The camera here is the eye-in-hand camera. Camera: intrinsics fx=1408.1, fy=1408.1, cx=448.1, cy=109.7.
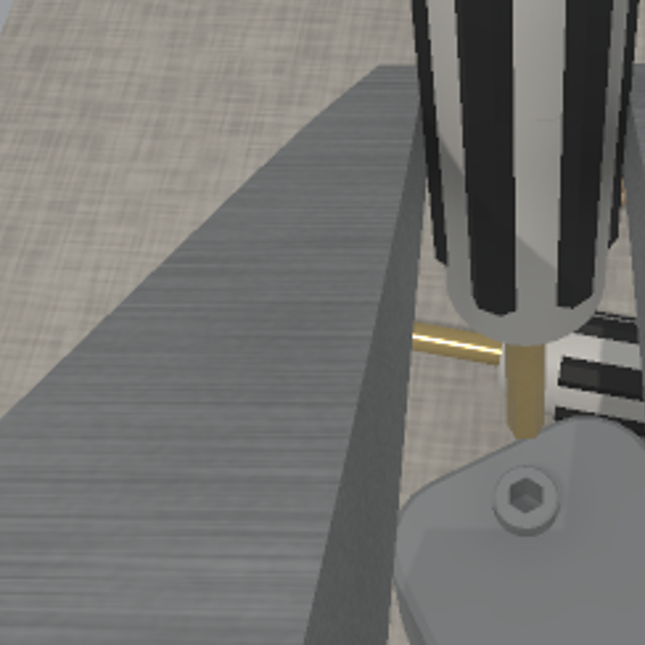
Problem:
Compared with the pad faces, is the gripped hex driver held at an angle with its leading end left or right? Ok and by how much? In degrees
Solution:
0 degrees
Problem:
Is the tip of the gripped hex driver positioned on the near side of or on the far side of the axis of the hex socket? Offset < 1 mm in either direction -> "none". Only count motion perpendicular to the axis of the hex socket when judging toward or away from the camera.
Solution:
none
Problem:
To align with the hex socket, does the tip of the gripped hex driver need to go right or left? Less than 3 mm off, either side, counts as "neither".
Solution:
neither
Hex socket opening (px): [526, 495]
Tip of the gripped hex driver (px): [525, 425]
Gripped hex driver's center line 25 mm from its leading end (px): [525, 326]
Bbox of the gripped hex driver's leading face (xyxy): [507, 410, 543, 440]
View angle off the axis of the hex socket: 23 degrees
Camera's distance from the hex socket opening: 20.4 cm
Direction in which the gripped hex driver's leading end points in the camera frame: [0.04, 0.62, 0.78]
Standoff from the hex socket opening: 21.3 mm
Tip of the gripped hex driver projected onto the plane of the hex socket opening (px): [525, 494]
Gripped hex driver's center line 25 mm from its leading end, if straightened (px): [526, 325]
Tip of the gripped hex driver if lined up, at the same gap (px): [526, 426]
